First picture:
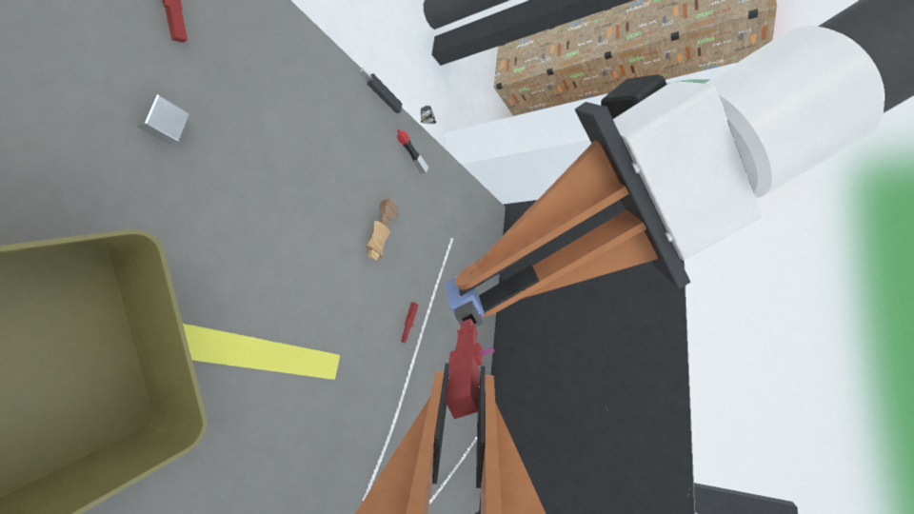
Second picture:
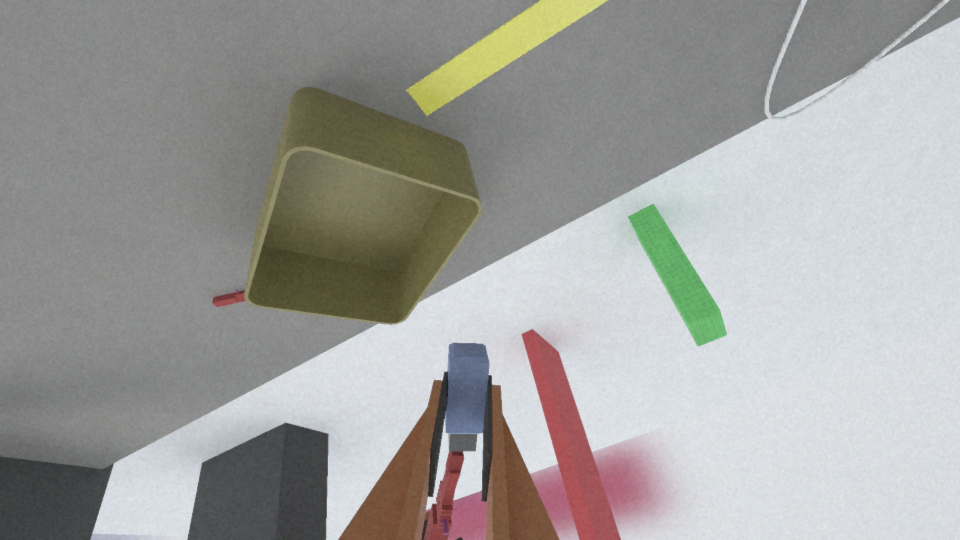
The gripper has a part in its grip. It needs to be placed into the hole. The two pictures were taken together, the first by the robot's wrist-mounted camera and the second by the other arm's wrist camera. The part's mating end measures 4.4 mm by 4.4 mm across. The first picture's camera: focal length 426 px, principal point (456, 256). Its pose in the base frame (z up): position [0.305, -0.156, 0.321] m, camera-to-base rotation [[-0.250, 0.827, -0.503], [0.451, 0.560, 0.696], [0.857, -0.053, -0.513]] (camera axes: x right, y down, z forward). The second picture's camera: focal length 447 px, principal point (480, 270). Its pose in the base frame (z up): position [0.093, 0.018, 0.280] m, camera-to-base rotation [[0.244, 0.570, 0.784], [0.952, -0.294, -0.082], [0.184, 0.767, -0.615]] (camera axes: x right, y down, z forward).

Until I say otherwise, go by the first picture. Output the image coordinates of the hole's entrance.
(469, 320)
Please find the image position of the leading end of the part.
(468, 324)
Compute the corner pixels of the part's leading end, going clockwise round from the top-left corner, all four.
(462, 321), (470, 318), (474, 326), (465, 329)
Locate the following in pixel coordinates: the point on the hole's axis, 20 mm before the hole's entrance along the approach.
(475, 348)
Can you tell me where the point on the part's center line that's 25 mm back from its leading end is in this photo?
(465, 358)
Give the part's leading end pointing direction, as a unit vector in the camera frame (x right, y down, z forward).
[0.06, -0.34, 0.94]
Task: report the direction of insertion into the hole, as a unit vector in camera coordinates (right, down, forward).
[-0.09, -0.39, 0.92]
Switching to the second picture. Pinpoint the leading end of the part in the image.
(457, 451)
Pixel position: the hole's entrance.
(461, 442)
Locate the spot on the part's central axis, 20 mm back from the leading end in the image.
(446, 494)
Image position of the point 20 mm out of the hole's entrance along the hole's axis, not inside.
(457, 492)
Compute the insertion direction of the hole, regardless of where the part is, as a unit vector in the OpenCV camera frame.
[0.08, -0.95, -0.30]
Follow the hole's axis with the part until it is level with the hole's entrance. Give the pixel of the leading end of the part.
(458, 441)
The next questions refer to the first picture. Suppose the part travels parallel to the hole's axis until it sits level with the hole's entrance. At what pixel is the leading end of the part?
(467, 319)
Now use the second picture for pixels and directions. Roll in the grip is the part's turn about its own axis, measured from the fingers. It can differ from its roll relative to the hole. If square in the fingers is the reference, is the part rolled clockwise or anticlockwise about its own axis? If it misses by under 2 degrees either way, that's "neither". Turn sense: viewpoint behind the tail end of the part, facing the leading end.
Anticlockwise
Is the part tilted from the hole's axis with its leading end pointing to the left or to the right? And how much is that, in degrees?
7.6 degrees right
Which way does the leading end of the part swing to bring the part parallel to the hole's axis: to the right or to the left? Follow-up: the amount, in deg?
7.6 degrees left
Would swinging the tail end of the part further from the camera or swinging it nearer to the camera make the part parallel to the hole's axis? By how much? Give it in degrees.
5.6 degrees nearer
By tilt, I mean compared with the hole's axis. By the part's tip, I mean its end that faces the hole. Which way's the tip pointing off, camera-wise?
Toward the camera.
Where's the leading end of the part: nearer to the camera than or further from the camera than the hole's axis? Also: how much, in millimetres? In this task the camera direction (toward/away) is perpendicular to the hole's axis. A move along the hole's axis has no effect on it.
0.4 mm further
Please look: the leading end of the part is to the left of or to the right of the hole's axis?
Left
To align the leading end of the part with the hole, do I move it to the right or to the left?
Right
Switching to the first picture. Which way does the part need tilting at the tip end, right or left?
Left
